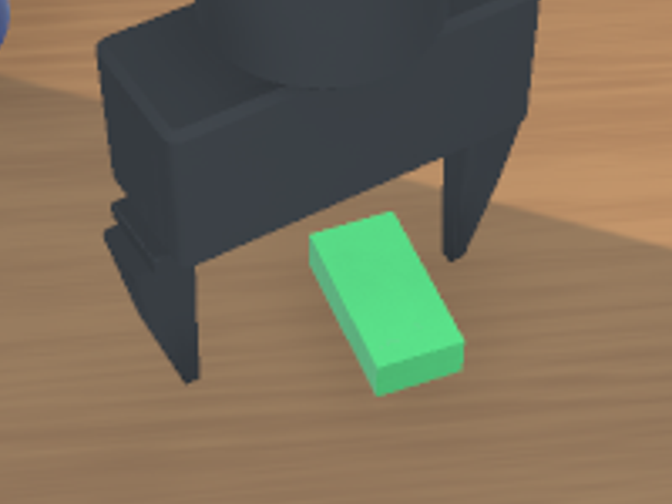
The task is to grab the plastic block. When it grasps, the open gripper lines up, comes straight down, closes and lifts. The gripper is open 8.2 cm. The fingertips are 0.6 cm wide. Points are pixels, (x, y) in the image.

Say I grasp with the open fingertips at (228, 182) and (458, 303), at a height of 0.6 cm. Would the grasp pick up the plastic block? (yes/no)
no
